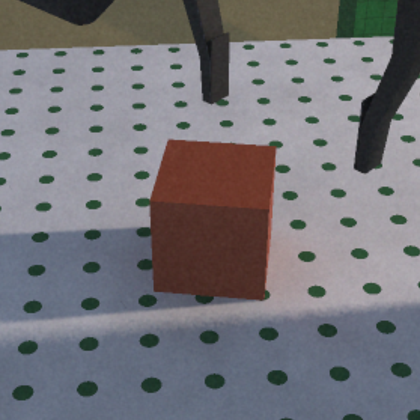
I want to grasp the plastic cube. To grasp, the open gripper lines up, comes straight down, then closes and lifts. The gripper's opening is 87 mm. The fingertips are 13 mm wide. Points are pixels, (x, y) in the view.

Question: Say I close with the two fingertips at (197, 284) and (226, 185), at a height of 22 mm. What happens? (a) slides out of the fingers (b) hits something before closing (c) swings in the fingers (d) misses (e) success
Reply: e
